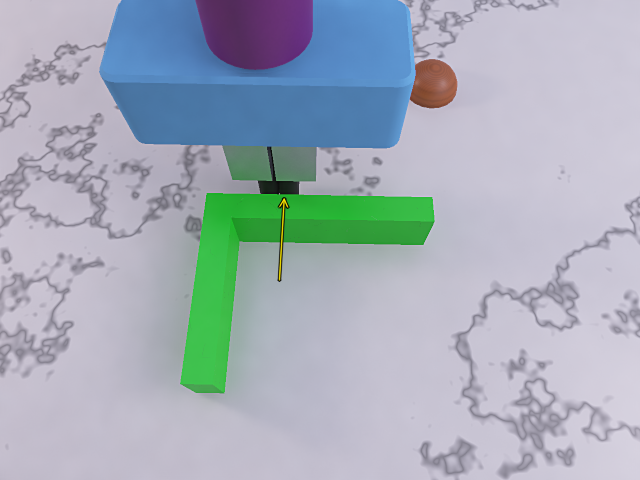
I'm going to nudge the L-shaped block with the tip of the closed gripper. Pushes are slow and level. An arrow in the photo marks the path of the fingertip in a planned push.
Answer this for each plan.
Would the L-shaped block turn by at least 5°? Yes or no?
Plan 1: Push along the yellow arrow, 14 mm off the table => No
